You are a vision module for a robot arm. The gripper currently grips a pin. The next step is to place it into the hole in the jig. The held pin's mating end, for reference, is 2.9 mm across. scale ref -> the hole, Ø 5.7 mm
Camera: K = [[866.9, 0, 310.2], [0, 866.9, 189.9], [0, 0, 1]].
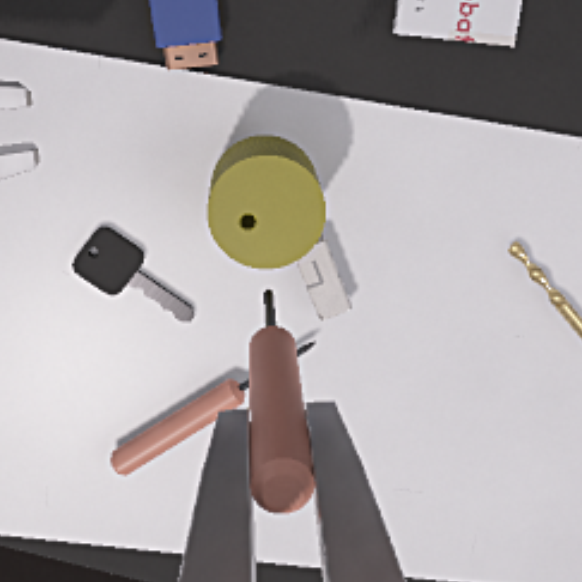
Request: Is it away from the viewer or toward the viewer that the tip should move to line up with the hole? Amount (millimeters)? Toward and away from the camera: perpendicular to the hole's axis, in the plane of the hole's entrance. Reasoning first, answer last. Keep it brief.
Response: Tip at (268, 288), hole at (247, 222)
Gap along the axis ≈ 58.9 mm
Pushed straight in, it lands at (263, 227)
Its miss has a component of 6.3 px away from the viewer
Scale that way ≈ 2.66 px/mm
Offset = 6.3 / 2.66 = 2.4 mm
Answer: toward, 2.4 mm

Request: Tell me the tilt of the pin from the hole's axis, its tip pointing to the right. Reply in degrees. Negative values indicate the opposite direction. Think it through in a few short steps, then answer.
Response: Tip at (268, 288)
50 mm back along its center line: (273, 366)
If it were straight, that would be at (273, 366)
The difference has a component of 0.0 px to the left
At about 4.2 px/mm, that's 0.0 / 4.2 = 0.0 mm
Its back end leans asin(0.0 / 50) = 0° that way
Answer: 0
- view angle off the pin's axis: 22°
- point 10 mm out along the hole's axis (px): (248, 230)
